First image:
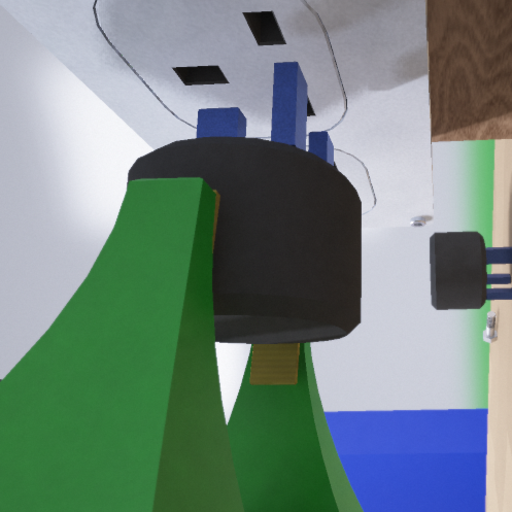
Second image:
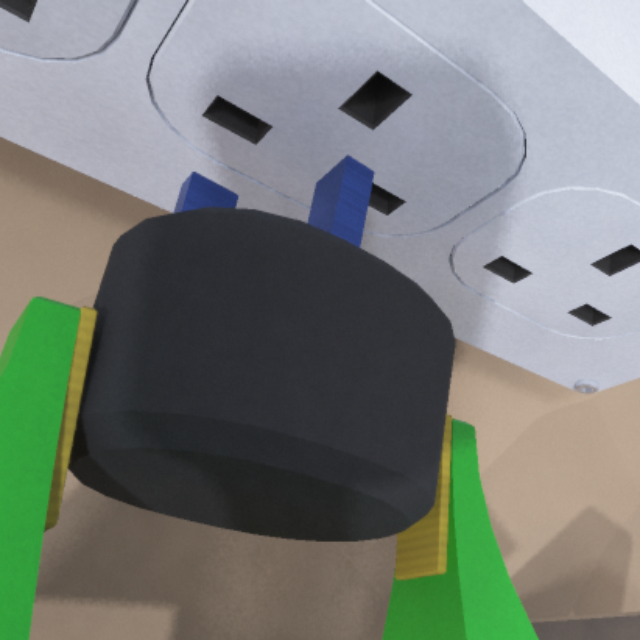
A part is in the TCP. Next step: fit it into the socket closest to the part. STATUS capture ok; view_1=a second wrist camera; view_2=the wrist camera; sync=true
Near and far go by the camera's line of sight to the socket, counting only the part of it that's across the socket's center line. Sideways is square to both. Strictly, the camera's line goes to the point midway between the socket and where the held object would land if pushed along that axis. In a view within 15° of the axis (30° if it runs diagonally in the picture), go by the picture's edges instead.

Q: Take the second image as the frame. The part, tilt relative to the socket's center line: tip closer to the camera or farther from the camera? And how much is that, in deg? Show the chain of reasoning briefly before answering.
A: Tip at [317, 198]
30 mm back along its center line: [274, 396]
If it were straight, that would be at [285, 400]
The difference has a component of 1.7 px closer to the camera
At about 2.74 px/mm, that's 1.7 / 2.74 = 0.6 mm
Its tail end leans asin(0.6 / 30) = 1° that way, so its tip points farther from the camera
Final answer: Farther, 1 degree
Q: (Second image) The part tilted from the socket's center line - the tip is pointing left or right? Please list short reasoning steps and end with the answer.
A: Tip at [317, 198]
30 mm back along its center line: [274, 396]
If it were straight, that would be at [285, 400]
The difference has a component of 11.0 px left
At about 8.47 px/mm, that's 11.0 / 8.47 = 1.3 mm
Its tail end leans asin(1.3 / 30) = 2° that way, so its tip points right
Final answer: Right
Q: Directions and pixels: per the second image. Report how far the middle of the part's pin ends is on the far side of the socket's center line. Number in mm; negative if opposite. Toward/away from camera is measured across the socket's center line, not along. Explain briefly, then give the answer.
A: The second image: tip at [317, 198], socket at [345, 130]
The first image: tip at [260, 110], socket at [237, 73]
Let g be the gap along the axis, d the offset away from the second image's camera, and s the offset to the right in the second image
s ≈ -2.2 mm
In the second image it looks 9.6 mm out along the axis: 0.77 g + 0.63 d + 0.01 s = 9.6
In the first image it looks 5.6 mm out along the axis: 0.8 g - 0.45 d - 0.39 s = 5.6
Solving: g = 8.6 mm, d = 4.8 mm
Final answer: 4.8
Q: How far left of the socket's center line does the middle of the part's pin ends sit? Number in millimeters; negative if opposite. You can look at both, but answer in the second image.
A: 2.2
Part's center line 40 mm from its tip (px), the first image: [250, 310]
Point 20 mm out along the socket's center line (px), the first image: [230, 163]
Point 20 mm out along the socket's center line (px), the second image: [325, 256]
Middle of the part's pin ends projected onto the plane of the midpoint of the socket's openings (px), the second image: [325, 147]
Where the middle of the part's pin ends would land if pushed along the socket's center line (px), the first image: [263, 73]
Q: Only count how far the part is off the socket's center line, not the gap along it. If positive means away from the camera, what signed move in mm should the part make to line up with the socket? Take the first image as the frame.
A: +2.0 mm
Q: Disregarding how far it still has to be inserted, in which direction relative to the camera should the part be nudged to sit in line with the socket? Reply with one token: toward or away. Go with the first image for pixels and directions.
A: away
